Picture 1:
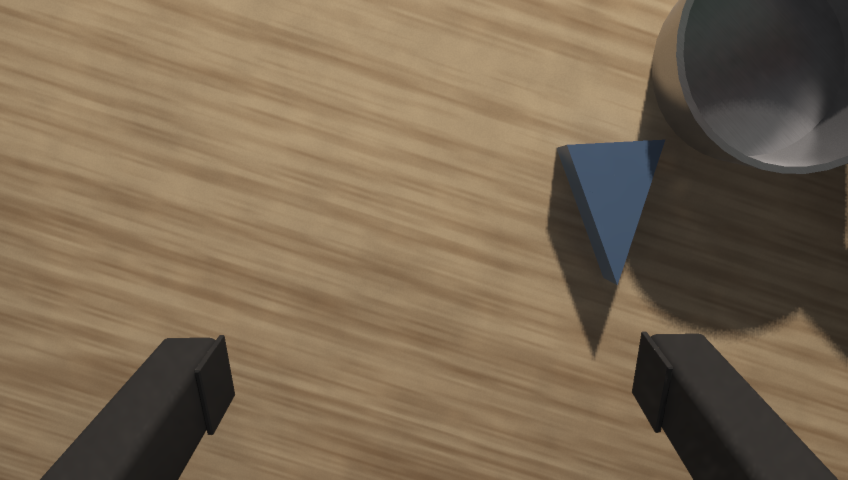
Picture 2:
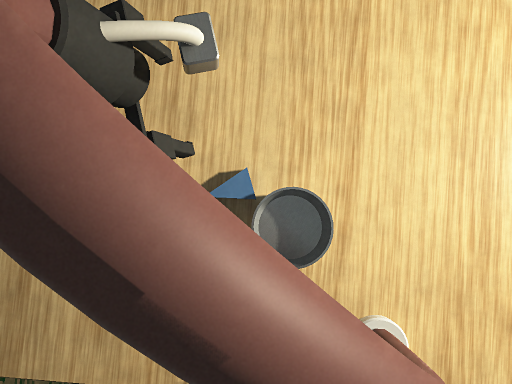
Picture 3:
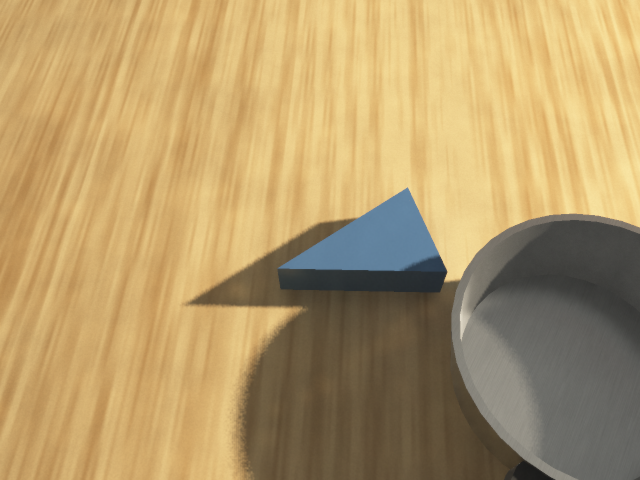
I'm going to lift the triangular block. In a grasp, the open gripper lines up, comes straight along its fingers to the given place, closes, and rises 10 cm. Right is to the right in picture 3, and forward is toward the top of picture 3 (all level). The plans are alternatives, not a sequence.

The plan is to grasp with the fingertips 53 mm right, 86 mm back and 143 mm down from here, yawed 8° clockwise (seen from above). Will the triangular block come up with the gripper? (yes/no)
no

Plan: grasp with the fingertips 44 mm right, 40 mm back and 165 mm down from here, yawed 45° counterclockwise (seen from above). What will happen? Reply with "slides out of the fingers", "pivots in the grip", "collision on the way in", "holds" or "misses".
collision on the way in

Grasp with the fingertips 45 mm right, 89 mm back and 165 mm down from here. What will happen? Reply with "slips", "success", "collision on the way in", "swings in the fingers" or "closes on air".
success

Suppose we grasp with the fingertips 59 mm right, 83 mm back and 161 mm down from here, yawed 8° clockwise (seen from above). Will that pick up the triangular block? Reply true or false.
true

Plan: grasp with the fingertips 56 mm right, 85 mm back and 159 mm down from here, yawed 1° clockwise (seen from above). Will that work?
Yes

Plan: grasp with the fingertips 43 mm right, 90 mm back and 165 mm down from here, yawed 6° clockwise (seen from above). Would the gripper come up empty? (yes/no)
no
